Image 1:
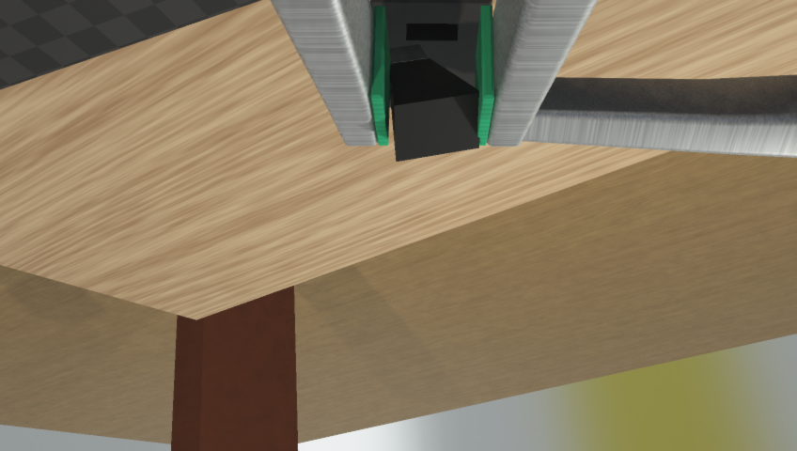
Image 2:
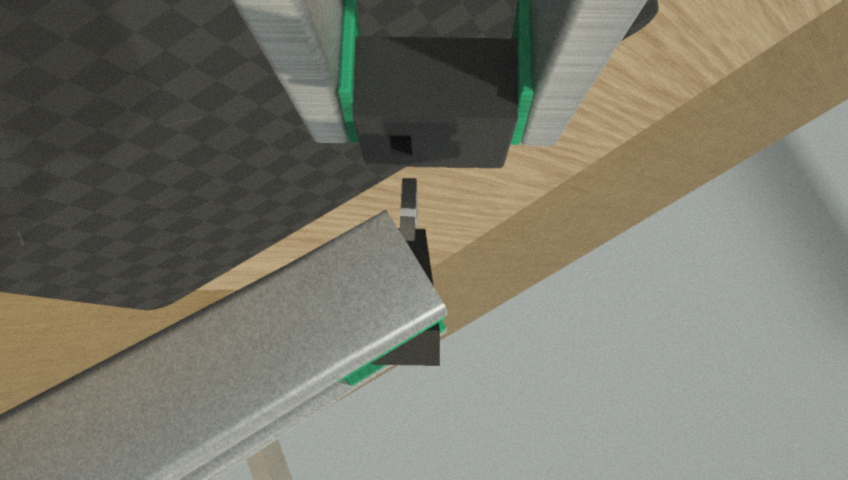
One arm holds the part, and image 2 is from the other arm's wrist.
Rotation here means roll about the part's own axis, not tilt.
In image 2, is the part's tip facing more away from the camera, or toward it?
Away

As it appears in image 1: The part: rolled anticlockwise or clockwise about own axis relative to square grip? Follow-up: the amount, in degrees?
0°

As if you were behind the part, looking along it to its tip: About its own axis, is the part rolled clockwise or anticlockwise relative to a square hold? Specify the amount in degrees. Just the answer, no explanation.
0°
